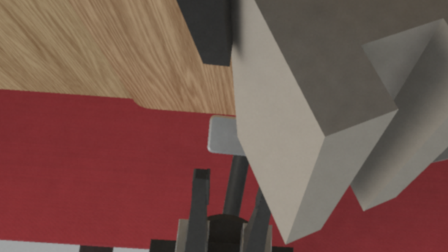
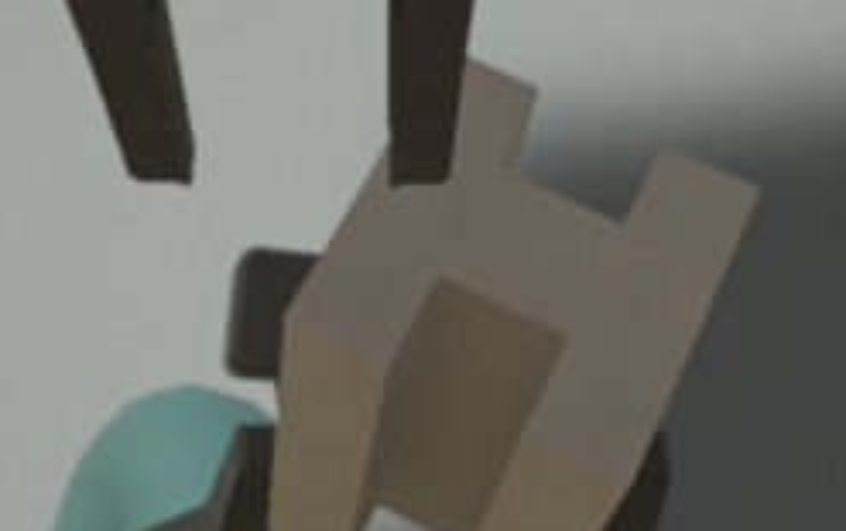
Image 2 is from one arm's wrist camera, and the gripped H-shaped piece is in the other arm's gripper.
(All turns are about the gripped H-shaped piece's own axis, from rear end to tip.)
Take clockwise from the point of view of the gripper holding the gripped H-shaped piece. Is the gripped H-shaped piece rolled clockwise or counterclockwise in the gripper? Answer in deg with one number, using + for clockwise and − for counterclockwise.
-27
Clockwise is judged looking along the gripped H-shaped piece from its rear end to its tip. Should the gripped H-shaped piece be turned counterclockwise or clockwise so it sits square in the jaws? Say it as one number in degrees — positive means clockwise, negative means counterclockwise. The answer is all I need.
27
